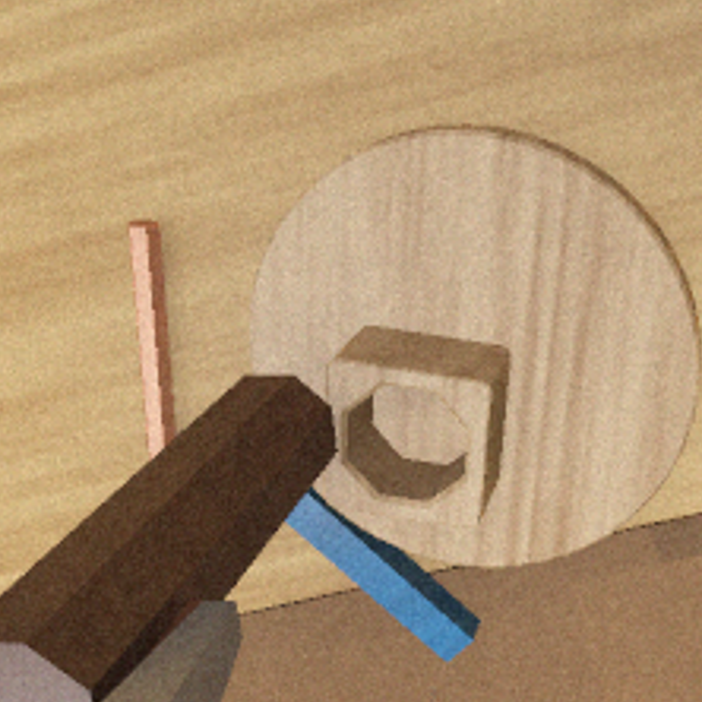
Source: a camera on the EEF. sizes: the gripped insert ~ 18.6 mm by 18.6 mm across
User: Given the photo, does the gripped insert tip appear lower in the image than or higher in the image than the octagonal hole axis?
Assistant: higher
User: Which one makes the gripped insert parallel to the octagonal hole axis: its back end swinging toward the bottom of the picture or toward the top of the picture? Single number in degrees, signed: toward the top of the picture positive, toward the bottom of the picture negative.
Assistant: 0
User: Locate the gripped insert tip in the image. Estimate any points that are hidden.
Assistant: (278, 429)
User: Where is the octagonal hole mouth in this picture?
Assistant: (405, 446)
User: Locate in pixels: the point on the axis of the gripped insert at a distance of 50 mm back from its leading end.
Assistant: (143, 575)
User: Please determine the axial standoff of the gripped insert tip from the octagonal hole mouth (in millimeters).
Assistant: 6.8 mm
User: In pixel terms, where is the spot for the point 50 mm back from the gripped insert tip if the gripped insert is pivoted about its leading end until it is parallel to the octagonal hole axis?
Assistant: (143, 575)
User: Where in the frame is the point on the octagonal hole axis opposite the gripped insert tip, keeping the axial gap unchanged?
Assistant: (395, 462)
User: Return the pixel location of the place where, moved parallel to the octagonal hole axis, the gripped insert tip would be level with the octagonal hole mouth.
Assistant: (291, 414)
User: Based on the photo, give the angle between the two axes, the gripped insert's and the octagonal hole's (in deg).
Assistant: 0°
